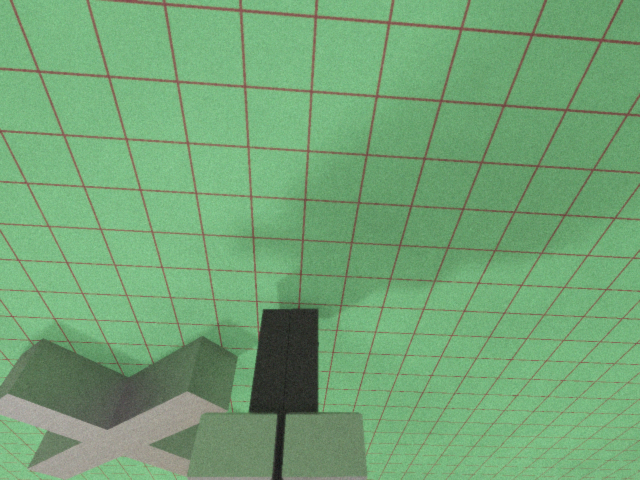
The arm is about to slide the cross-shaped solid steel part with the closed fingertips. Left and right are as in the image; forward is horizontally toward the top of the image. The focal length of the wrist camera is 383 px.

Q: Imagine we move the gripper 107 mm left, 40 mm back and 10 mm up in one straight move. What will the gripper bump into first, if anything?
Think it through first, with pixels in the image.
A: Path of the gripper's tip: (292, 325) to (20, 410)
Height above the table: 7 mm to 18 mm
After 27 mm, a finger hits the cross-shaped solid steel part at (193, 395).
Answer: The cross-shaped solid steel part

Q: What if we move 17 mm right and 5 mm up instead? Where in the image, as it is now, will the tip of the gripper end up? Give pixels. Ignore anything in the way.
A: (342, 338)

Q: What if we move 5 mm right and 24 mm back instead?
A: (309, 364)
